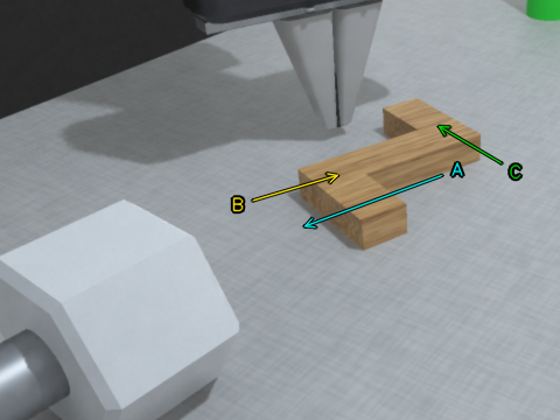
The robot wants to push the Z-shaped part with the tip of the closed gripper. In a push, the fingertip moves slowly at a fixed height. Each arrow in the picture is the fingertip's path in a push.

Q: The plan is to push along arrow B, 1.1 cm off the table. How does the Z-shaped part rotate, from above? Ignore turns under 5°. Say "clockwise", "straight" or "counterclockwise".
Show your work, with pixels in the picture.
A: The push goes from (252, 200) to (337, 175).
In the picture, it goes mostly right.
The center of mass is at (393, 164). Projected to the push's height, it's at (393, 159).
The push's line passes through the center of mass.
Pushing right, through the center of mass, slides it with almost no turn.
Answer: straight
